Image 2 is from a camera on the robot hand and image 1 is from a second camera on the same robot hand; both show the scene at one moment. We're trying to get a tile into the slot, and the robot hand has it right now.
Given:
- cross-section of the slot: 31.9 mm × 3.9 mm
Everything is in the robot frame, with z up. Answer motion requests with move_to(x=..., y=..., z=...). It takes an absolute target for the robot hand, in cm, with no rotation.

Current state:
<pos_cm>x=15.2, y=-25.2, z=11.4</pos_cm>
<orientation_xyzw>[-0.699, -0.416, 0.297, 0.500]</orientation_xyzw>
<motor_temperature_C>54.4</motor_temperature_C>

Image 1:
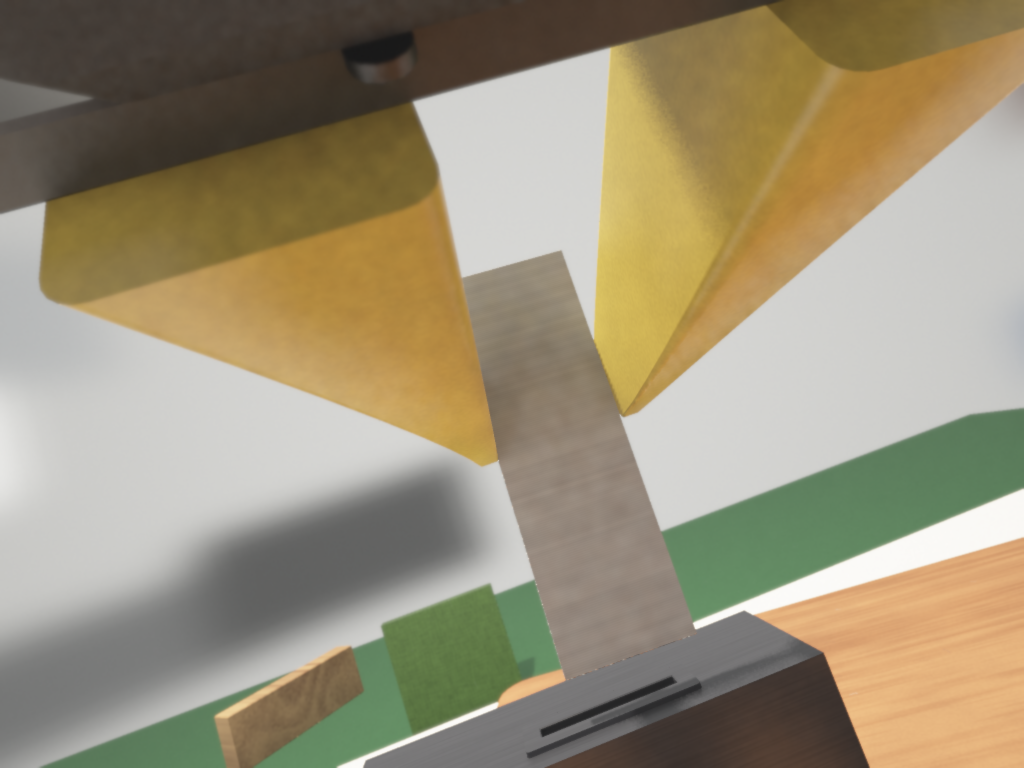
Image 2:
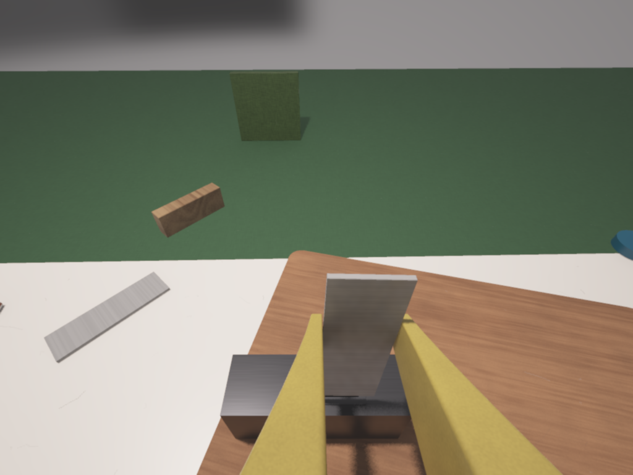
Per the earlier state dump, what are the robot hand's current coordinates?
x=15.2, y=-25.2, z=11.4
